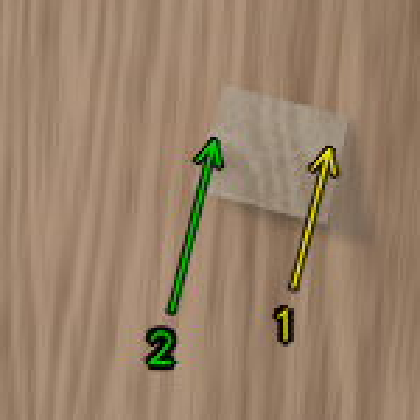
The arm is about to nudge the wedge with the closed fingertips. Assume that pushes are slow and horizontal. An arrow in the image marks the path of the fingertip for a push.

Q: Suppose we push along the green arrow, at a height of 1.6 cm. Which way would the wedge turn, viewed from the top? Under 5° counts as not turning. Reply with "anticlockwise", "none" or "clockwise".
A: clockwise
